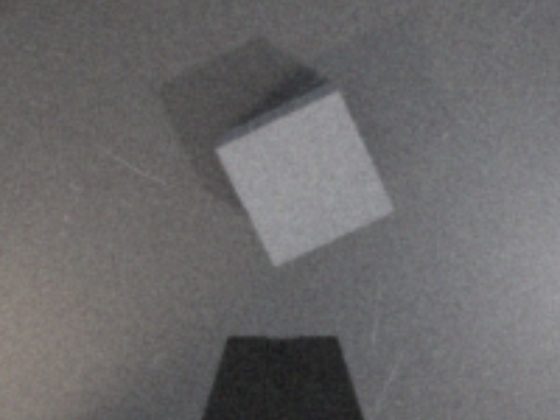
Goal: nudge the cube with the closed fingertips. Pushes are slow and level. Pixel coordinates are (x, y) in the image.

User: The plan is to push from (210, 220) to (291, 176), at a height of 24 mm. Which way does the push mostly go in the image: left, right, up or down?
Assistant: right

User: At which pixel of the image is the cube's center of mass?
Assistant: (304, 168)

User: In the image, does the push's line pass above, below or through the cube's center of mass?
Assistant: Through it

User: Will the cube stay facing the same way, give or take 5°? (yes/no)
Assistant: yes
